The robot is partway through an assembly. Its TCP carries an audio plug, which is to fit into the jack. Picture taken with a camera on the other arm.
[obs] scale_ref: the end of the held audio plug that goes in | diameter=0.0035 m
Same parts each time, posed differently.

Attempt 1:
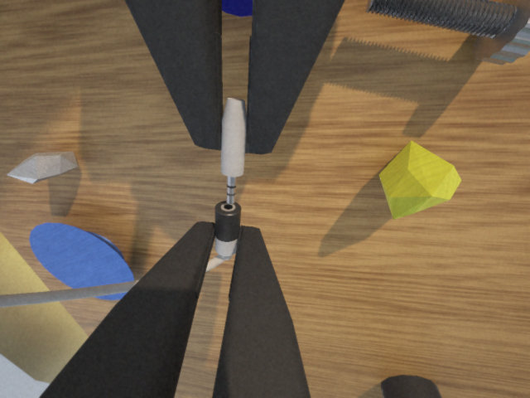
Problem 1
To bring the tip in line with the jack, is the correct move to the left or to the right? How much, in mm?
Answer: Left, 1.0 mm
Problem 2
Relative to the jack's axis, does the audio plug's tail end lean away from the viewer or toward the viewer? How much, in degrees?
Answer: 0 deg
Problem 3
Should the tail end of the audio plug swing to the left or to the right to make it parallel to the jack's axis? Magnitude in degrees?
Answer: Left, 1 deg
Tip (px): (230,202)
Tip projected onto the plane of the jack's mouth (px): (230,209)
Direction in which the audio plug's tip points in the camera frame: [-0.13, 0.85, 0.52]

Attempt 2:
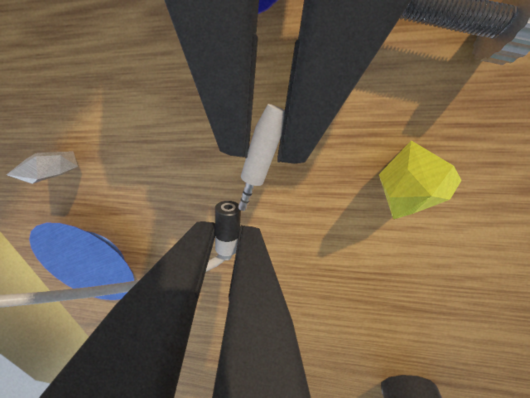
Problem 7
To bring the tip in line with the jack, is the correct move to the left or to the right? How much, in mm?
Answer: Left, 5.7 mm
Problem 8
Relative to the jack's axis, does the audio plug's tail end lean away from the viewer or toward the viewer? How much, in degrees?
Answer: Toward, 2 deg
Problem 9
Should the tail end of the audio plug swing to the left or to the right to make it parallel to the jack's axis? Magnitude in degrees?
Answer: Left, 12 deg
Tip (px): (242,208)
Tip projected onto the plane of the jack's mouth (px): (241,216)
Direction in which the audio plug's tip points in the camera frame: [-0.32, 0.80, 0.52]
